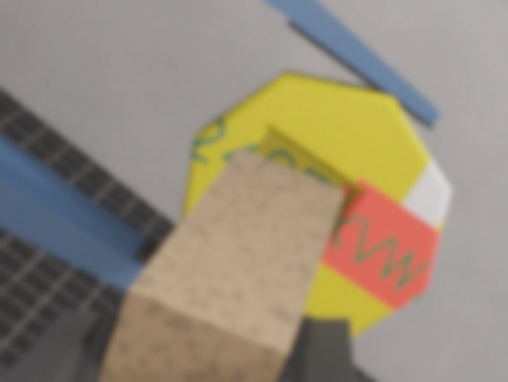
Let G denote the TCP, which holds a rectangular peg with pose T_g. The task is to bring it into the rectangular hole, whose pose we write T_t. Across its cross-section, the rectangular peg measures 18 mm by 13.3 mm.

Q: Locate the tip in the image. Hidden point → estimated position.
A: (277, 206)
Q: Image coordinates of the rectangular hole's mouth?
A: (291, 195)
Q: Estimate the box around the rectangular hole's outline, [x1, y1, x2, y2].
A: [222, 129, 359, 259]
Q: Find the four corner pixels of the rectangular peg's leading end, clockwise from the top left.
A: (239, 147), (344, 191), (314, 264), (212, 221)
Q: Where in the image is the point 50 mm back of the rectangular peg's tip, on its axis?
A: (216, 322)
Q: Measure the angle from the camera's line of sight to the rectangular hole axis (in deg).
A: 10 deg
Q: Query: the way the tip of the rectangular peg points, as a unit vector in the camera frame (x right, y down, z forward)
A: [0.09, -0.41, 0.91]
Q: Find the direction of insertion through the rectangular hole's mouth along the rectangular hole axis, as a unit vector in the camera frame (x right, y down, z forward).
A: [-0.03, -0.32, 0.95]
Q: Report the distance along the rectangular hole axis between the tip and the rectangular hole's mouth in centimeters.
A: Can't tell exactly when looking along the axis: probably 0.10 to 2.10 cm. A side view would settle it.
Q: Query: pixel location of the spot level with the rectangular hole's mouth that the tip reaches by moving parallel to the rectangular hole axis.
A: (280, 193)
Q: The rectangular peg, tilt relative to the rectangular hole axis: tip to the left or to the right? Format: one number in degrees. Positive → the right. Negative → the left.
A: 7
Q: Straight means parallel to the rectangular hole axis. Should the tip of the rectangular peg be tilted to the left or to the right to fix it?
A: The tip should be tilted to the left.
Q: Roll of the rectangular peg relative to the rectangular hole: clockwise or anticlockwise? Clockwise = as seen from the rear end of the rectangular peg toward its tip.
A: anticlockwise
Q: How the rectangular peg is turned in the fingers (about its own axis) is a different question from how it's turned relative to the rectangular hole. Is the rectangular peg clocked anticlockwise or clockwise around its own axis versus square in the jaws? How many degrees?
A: clockwise, 21 deg
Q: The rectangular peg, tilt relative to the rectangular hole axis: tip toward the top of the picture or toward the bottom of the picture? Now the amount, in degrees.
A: up, 6 deg
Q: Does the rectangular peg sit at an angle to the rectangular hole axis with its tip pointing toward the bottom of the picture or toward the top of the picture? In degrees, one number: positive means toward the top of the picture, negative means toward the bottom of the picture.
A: 6
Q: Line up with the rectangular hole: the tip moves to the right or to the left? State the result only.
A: right
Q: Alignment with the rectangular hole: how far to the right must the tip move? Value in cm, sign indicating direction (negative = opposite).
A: 0.19
